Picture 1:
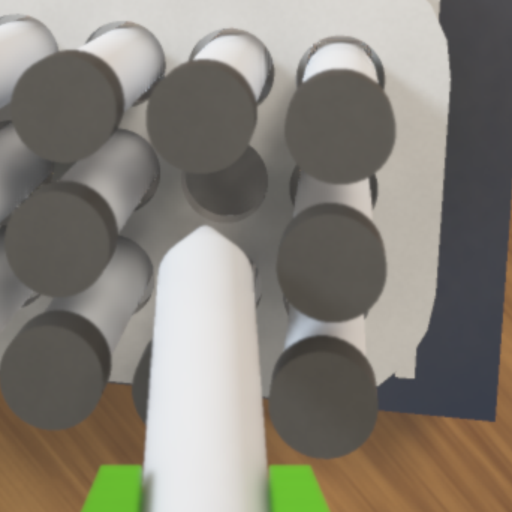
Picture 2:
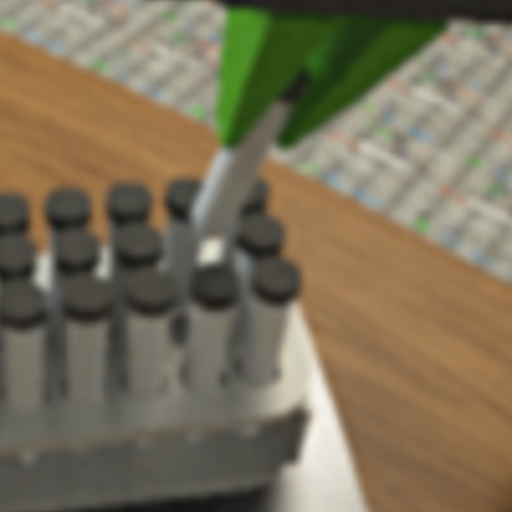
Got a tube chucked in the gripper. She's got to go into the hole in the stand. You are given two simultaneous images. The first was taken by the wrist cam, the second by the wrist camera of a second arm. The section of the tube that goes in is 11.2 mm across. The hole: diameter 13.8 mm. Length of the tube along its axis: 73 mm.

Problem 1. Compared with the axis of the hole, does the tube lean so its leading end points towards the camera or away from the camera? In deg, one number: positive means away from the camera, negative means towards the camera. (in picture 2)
10
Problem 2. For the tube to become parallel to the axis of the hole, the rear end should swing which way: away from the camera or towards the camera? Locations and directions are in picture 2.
away
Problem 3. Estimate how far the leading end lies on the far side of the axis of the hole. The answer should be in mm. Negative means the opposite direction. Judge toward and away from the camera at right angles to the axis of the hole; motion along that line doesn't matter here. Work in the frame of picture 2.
2
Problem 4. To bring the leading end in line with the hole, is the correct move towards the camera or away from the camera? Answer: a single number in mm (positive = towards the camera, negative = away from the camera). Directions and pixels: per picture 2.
2
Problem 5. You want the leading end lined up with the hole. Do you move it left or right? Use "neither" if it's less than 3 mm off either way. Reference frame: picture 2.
neither
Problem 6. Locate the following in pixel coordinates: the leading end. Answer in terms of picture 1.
(205, 236)
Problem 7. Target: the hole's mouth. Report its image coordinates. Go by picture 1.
(224, 180)
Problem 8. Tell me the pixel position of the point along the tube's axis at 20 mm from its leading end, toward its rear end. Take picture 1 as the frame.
(205, 326)
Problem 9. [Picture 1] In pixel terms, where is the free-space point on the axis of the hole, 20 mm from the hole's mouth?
(210, 213)
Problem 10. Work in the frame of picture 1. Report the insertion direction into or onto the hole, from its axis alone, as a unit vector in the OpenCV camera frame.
[0.11, -0.06, 0.99]
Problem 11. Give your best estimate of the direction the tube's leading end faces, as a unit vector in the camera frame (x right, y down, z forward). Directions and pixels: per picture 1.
[0.00, -0.29, 0.96]
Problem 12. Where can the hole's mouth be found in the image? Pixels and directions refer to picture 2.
(189, 331)
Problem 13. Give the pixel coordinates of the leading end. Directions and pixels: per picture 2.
(203, 238)
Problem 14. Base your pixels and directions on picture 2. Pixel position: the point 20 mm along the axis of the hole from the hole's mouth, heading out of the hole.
(195, 285)
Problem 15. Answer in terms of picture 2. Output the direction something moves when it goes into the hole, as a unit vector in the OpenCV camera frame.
[0.01, 0.57, 0.82]
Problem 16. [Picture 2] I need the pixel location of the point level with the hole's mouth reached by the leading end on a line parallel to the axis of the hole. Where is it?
(192, 326)
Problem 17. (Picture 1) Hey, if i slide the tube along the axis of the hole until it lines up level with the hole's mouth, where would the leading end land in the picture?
(232, 170)
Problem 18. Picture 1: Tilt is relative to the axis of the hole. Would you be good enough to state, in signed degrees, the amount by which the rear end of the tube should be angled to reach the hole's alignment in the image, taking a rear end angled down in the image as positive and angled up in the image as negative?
-13°
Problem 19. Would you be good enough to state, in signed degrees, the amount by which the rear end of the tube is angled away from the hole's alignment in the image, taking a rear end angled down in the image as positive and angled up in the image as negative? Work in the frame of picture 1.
+13°
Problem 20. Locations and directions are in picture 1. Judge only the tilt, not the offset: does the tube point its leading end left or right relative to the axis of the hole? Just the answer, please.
left
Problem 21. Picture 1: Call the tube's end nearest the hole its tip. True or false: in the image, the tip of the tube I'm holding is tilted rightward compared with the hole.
False
